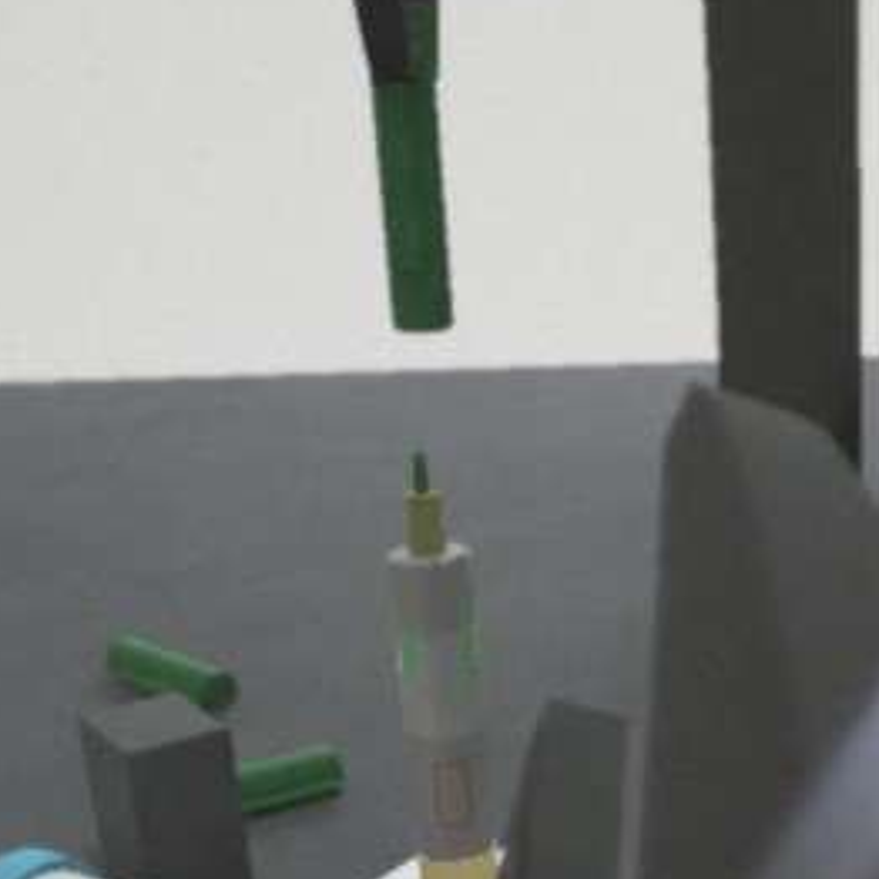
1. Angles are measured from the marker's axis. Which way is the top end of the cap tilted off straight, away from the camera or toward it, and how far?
Toward the camera, 5 degrees
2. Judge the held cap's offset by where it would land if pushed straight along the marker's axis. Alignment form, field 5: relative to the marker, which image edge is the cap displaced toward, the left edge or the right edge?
Right edge
